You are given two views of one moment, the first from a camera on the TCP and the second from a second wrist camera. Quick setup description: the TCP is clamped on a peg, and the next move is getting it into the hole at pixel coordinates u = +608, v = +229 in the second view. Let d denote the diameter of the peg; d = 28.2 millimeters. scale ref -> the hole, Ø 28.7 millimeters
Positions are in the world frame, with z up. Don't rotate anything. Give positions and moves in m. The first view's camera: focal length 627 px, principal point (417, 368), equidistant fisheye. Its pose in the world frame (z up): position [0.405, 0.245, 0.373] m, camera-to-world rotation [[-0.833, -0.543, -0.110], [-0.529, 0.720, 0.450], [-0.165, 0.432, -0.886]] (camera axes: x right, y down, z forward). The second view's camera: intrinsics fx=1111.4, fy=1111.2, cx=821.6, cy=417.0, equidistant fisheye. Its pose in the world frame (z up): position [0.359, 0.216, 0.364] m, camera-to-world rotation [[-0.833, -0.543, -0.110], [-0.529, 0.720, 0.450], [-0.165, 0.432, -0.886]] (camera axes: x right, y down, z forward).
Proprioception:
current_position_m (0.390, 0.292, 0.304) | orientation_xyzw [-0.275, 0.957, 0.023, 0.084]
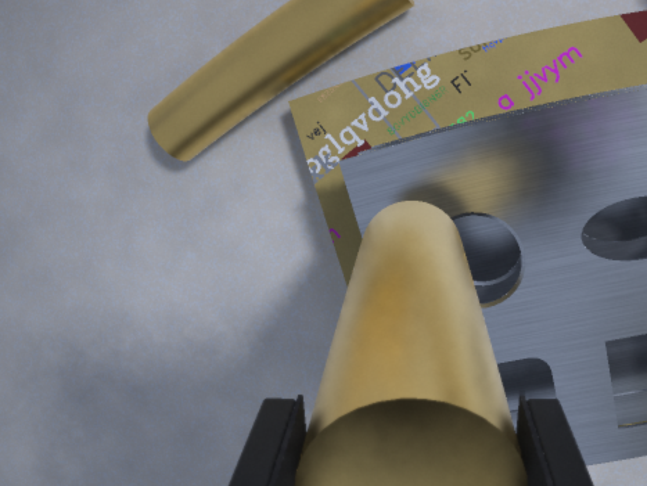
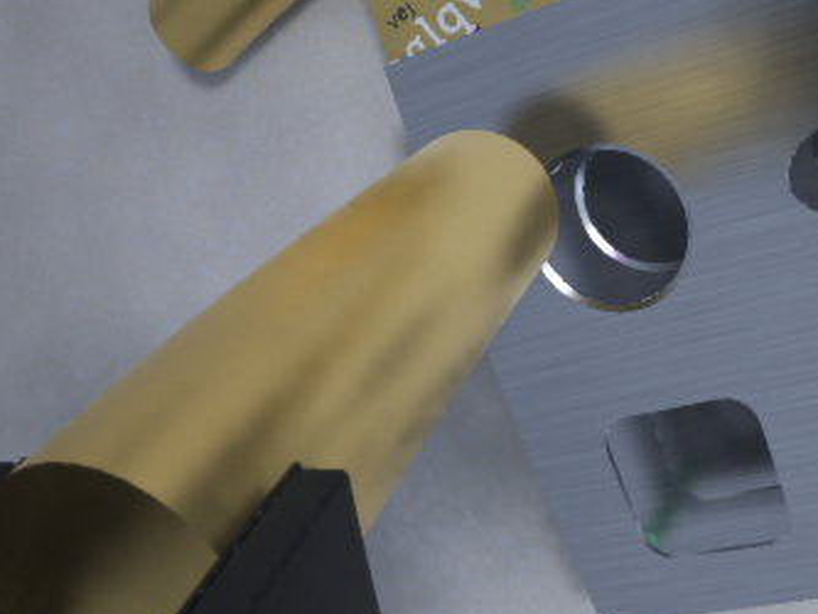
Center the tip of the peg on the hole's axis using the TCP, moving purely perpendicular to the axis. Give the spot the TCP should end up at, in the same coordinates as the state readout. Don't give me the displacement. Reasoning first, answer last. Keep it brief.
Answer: Now at (0.390, 0.292, 0.304)
Move by (-0.018, -0.003, 0.000)
x: 0.390 - 0.018 = 0.372
y: 0.292 - 0.003 = 0.289
z: 0.304 + 0.000 = 0.304
=> (0.372, 0.289, 0.304)
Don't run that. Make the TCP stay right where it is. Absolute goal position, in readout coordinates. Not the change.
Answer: (0.390, 0.292, 0.304)
